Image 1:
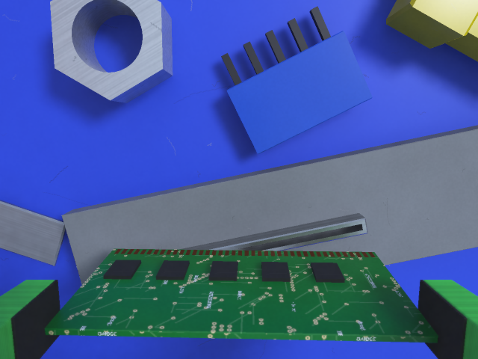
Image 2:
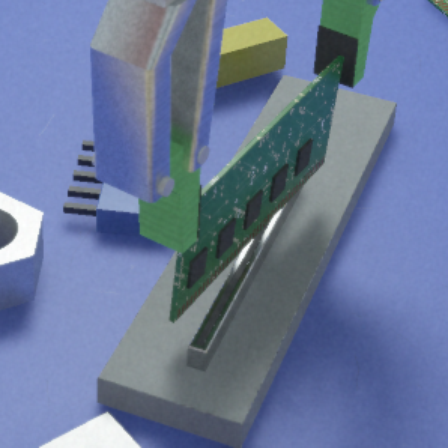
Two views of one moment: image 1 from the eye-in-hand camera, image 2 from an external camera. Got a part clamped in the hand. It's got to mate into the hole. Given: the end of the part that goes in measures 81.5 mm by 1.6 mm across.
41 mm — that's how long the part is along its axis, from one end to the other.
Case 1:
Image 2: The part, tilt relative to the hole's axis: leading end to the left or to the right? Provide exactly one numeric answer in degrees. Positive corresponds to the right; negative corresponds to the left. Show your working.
Leading end at [251, 237]
30 mm back along its center line: [264, 156]
If it were straight, that would be at [258, 151]
The difference has a component of 6.0 px to the right
At about 3.69 px/mm, that's 6.0 / 3.69 = 1.6 mm
Its rear end leans asin(1.6 / 30) = 3° that way, so its leading end points to the left
So: -3
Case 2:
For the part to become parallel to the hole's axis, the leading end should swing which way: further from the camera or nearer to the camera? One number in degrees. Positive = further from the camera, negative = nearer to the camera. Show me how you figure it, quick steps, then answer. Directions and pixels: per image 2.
If it were straight, the part would be seen about 50° from end-on
It's seen about 47° from end-on
Its rear end leans 50 - 47 = 3° nearer to the camera, so its leading end points further from the camera
So: -3
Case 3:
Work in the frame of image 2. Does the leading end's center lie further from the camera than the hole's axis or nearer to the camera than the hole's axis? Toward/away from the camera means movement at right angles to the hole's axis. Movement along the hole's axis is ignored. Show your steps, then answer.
Image 2: leading end at [251, 237], hole at [250, 250]
Image 1: leading end at [242, 252], hole at [236, 252]
Let g be the gap along the axis, d the offset away from image 2's camera, and s the offset to the right in image 2
s ≈ -0.1 mm
In image 2 it looks 3.8 mm out along the axis: 0.76 g + 0.65 d = 3.8
In image 1 it looks 1.9 mm across the axis (right is positive): 0.87 d + 0.49 s = 1.9
Solving: g = 3.1 mm, d = 2.2 mm
So: Further
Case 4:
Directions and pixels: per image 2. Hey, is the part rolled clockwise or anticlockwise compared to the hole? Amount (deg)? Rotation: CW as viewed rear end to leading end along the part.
Clockwise, 12°
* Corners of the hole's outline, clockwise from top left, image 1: [116, 273], [357, 224], [358, 231], [118, 279]
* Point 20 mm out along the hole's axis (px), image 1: [236, 278]
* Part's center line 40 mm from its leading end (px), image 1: [238, 334]
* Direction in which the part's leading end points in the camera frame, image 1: [0.03, -0.23, 0.97]
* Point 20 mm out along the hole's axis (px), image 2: [255, 194]
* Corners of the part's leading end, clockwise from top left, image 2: [316, 164], [321, 167], [177, 319], [172, 316]
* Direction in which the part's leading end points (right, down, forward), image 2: [-0.09, 0.81, 0.58]
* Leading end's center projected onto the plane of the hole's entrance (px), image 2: [251, 245]
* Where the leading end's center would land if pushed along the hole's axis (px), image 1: [242, 249]
